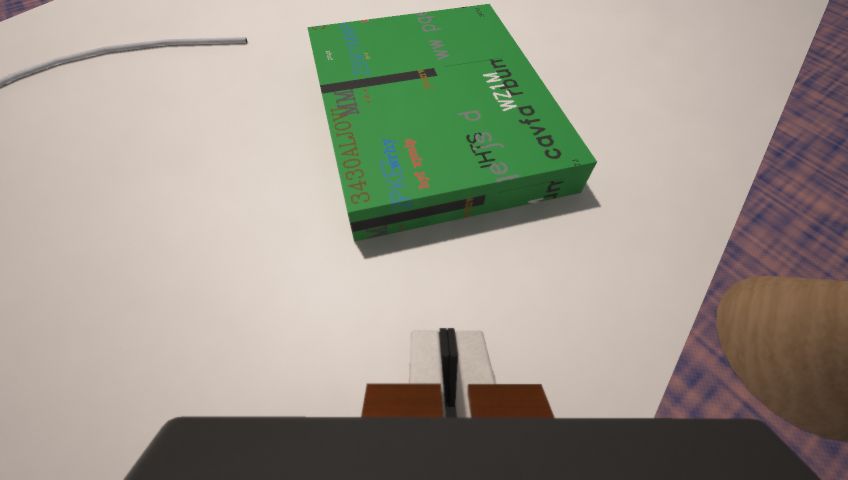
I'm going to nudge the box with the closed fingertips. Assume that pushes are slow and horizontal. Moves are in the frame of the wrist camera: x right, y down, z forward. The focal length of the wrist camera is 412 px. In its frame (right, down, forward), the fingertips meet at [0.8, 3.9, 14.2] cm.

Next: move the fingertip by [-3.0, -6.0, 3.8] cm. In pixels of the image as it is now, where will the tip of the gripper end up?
[371, 192]

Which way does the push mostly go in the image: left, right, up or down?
up

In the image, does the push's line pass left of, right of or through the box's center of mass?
Left of it

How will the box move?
It slides, and turns clockwise by about 10° (seen from above).

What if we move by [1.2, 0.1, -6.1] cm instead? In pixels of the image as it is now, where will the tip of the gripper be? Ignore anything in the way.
[525, 444]

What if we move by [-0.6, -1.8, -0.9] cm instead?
[429, 305]

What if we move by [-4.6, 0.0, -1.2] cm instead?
[301, 363]

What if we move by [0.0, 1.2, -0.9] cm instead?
[447, 397]

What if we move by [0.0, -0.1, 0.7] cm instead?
[444, 343]

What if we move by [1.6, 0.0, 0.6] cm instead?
[488, 348]

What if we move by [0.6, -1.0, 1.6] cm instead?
[458, 315]
